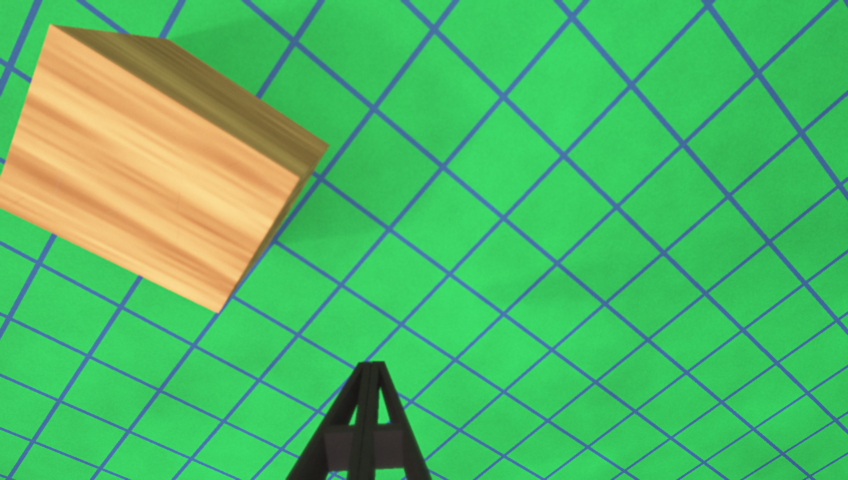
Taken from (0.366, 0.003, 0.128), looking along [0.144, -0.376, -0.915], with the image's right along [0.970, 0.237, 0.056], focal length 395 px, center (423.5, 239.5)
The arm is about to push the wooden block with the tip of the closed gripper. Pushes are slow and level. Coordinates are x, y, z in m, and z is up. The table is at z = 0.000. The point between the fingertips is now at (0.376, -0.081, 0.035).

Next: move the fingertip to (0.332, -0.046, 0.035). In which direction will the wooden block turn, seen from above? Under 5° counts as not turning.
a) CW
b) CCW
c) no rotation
c
